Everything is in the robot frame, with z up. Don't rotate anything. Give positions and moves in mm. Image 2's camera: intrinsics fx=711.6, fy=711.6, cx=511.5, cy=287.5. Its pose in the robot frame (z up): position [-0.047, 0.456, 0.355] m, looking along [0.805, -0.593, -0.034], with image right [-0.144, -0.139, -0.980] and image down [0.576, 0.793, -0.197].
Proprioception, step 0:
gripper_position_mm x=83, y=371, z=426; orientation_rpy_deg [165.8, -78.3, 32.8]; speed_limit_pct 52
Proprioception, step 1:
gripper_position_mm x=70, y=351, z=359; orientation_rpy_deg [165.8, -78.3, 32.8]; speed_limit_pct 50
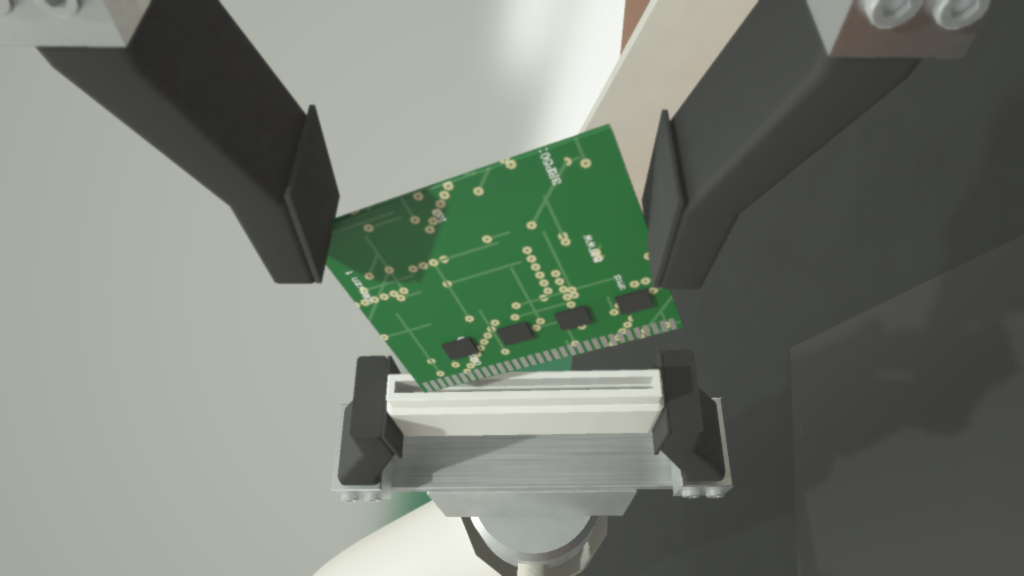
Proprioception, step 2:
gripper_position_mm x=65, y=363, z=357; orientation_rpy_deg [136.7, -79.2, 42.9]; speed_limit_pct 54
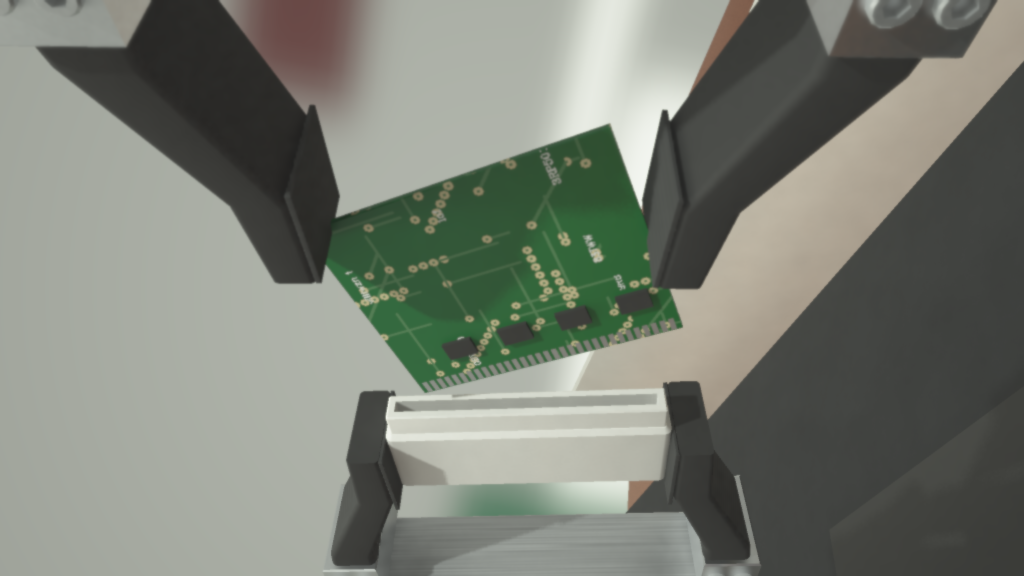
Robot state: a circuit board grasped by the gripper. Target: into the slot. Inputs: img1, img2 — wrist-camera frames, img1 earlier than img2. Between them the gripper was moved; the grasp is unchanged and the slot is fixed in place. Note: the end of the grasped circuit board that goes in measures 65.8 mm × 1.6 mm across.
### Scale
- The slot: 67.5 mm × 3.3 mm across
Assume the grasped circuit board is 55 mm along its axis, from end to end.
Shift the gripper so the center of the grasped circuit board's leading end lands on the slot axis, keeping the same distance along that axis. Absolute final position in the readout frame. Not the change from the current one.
x=66, y=365, z=363

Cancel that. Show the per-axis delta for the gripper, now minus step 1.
x=-5, y=12, z=-2
